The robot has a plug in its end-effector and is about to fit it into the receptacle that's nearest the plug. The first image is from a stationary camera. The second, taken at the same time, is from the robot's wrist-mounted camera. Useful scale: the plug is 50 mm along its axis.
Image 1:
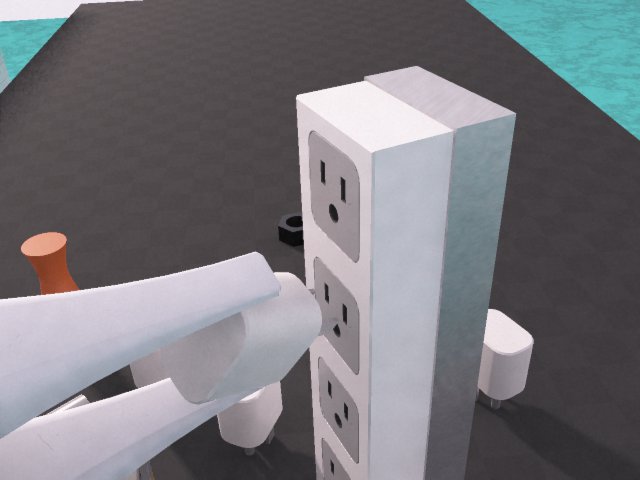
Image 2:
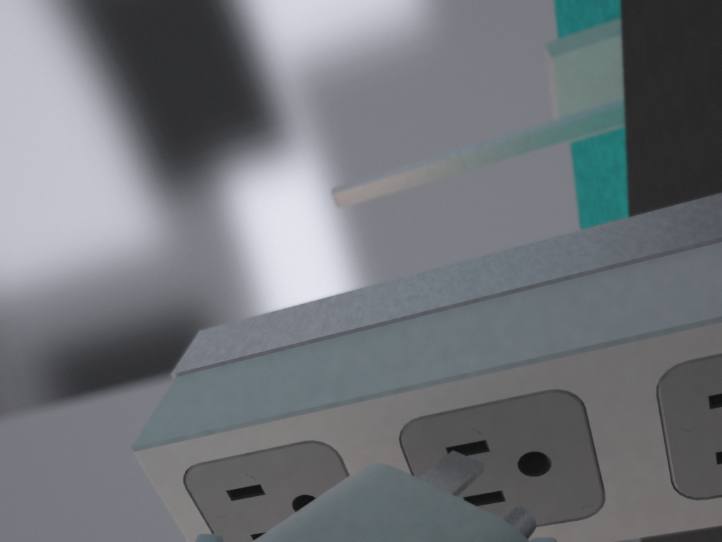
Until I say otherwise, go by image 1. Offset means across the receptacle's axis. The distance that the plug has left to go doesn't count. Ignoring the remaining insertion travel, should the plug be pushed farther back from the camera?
Yes.
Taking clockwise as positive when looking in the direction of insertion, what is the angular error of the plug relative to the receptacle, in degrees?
18°
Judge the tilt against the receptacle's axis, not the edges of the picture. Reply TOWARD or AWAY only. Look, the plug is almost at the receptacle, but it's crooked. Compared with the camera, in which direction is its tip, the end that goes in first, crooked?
AWAY
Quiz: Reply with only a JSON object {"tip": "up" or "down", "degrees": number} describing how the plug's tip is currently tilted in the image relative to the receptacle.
{"tip": "down", "degrees": 6}
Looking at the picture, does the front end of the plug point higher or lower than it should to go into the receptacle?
lower
